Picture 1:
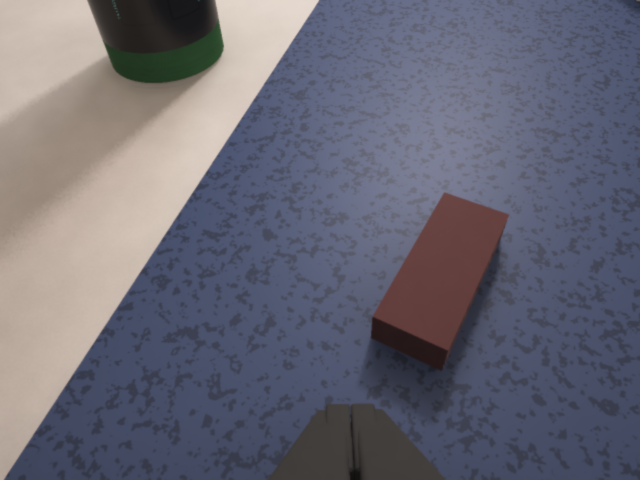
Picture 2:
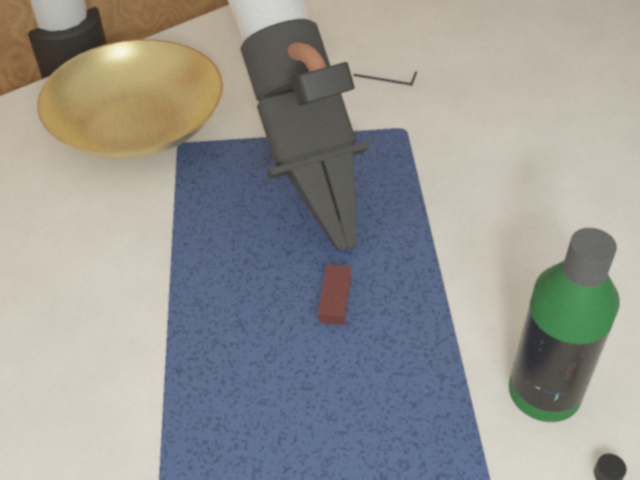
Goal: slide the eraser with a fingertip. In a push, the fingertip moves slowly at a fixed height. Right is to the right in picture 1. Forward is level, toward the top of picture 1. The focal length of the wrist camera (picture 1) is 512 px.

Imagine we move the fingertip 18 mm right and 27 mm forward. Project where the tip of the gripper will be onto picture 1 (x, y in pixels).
(410, 325)

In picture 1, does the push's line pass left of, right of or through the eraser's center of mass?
Through it

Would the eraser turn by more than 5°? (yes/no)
no
